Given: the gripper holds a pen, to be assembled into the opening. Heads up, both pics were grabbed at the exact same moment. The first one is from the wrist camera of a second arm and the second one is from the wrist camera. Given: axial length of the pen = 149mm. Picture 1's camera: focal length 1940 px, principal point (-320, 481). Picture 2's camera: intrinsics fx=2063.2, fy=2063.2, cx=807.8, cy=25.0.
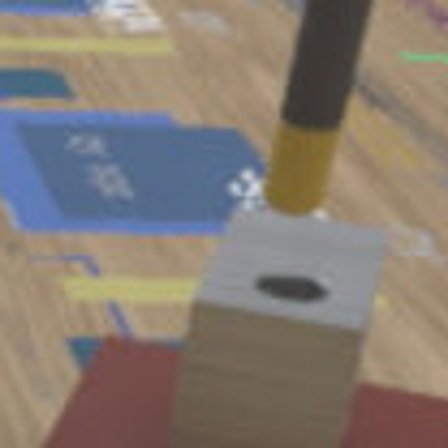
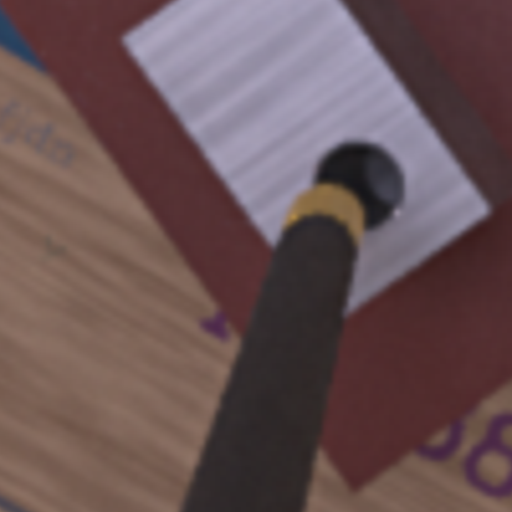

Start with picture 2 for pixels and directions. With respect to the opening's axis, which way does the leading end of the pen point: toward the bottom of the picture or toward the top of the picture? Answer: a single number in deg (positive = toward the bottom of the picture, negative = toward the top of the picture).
-8
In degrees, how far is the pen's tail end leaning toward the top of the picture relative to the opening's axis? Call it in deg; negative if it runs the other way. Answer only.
-8
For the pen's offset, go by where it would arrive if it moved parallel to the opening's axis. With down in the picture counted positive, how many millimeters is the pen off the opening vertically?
2.7 mm
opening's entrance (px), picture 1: (291, 286)
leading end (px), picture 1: (291, 204)
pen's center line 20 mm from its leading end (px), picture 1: (319, 83)
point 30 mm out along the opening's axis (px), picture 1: (330, 94)
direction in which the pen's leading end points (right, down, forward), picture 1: [0.01, 0.76, 0.65]
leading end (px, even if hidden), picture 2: (326, 219)
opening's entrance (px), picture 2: (357, 186)
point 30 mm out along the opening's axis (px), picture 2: (300, 211)
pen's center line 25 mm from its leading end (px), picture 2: (309, 277)
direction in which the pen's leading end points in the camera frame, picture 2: [-0.16, -0.15, 0.98]
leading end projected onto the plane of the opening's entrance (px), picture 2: (350, 208)
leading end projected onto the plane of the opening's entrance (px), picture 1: (274, 287)
